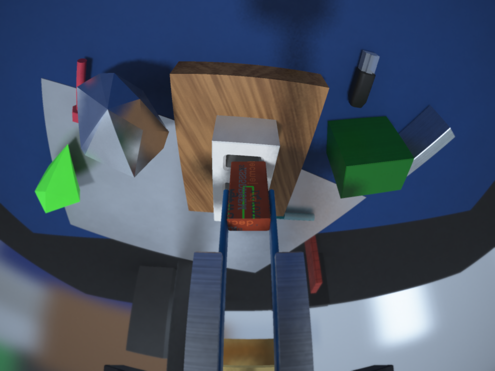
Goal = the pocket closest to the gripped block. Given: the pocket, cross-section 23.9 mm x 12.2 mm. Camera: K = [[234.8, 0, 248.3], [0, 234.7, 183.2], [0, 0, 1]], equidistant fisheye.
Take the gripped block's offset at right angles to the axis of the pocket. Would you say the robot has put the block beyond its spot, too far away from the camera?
Yes

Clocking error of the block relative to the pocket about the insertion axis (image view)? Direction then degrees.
CCW 6 deg

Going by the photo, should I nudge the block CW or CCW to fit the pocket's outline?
Nudge it 6° CW.

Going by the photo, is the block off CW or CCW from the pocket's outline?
It's off 6° CCW.

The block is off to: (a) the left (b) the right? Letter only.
b

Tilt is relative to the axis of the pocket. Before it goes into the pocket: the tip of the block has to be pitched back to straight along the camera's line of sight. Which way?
Toward the lens

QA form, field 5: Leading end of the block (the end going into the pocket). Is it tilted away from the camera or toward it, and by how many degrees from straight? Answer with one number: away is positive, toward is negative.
5°

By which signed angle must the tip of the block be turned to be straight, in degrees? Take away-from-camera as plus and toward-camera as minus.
-5°
